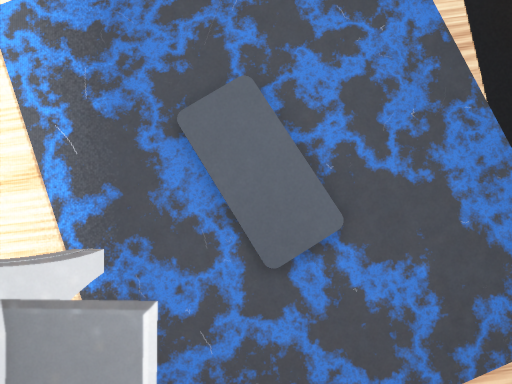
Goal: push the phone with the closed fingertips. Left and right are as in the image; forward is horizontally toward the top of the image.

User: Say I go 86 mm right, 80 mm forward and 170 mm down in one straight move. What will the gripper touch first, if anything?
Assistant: Nothing
